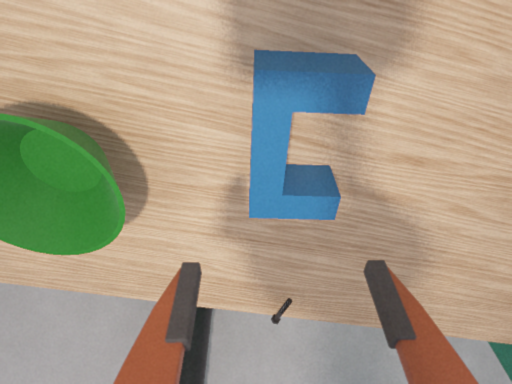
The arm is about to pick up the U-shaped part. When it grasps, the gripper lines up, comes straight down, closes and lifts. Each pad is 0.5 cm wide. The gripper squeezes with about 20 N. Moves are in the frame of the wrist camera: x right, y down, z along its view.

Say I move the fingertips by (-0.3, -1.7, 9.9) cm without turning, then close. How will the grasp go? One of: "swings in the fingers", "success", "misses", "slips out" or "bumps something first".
bumps something first
